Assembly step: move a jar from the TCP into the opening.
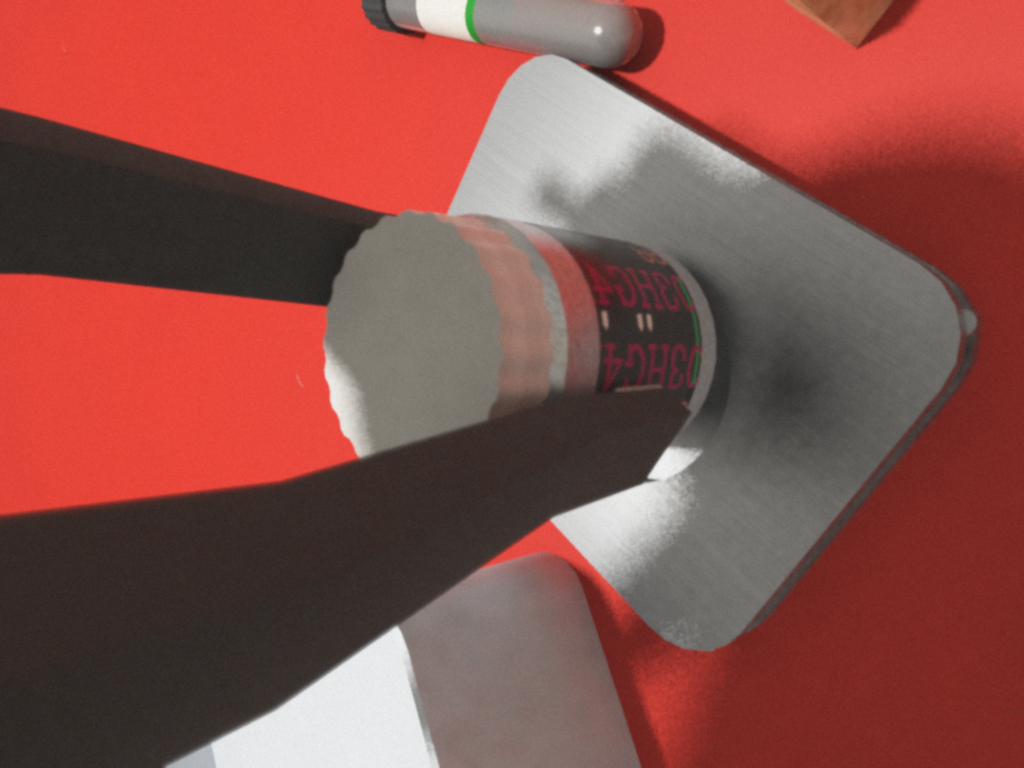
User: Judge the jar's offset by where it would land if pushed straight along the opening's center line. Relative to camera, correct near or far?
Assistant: Far
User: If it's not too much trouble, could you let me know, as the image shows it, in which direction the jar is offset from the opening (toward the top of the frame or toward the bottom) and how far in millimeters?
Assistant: Toward the top of the frame, 5.1 mm
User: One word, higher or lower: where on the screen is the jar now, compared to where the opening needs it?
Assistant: higher
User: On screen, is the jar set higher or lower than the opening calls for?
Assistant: higher
